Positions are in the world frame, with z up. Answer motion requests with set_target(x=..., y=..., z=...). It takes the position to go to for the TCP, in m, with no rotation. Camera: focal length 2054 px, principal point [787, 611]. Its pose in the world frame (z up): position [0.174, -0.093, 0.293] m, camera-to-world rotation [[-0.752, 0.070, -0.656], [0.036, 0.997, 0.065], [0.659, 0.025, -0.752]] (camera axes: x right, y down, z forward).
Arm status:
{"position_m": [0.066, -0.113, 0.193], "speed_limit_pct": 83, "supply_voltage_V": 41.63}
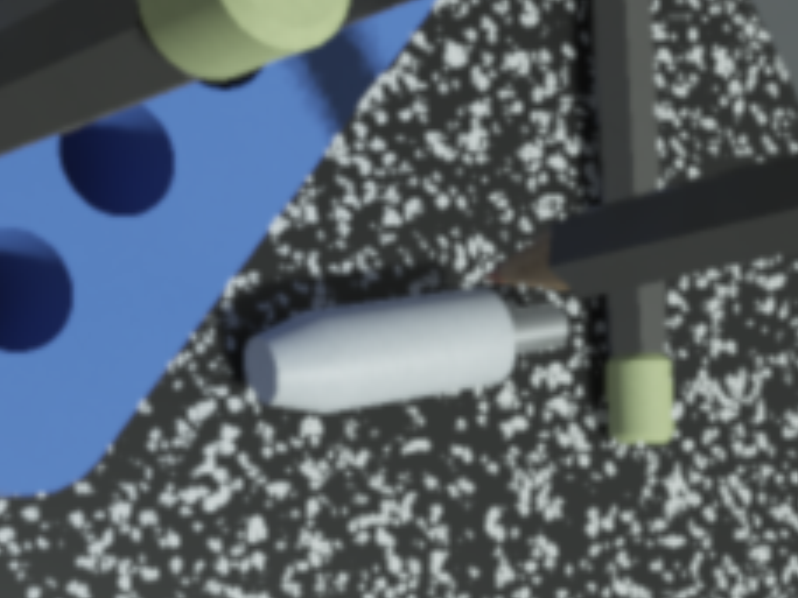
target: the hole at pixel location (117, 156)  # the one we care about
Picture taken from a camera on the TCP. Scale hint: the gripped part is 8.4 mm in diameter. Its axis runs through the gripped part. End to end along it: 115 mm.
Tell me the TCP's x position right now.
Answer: 0.066 m
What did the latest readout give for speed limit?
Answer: 83%
